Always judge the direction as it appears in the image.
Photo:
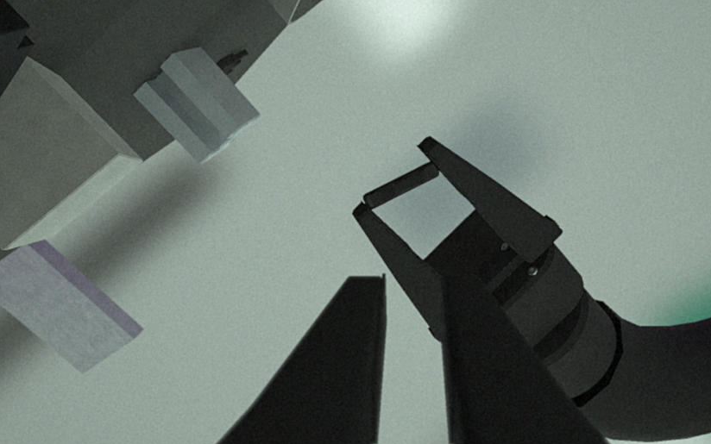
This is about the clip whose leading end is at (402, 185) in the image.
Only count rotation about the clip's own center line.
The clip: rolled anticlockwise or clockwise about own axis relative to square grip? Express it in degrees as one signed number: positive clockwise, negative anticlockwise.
+18

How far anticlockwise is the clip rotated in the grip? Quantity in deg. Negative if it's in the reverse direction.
-18
